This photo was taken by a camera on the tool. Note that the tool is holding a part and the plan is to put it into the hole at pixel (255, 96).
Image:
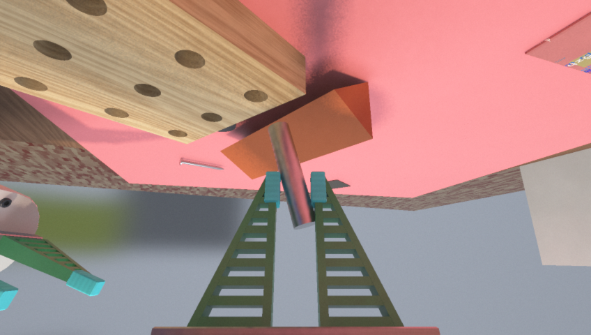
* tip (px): [278, 127]
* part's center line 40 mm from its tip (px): [301, 209]
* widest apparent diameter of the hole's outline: 24 px
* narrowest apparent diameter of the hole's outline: 12 px
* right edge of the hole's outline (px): [267, 97]
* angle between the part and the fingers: 18.2°
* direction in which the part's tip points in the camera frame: [-0.26, -0.90, 0.36]
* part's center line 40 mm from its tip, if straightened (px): [276, 214]
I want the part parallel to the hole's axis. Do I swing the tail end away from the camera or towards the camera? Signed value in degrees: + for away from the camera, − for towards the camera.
6.5
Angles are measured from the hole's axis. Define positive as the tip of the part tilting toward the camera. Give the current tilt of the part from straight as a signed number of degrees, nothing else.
-6.5
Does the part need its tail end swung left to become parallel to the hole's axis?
yes
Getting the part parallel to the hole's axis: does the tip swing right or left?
right
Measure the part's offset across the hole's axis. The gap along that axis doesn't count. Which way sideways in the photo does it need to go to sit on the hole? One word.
left
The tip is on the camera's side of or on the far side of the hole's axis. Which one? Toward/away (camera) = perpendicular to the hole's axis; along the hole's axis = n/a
far side
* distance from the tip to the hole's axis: 13.6 mm
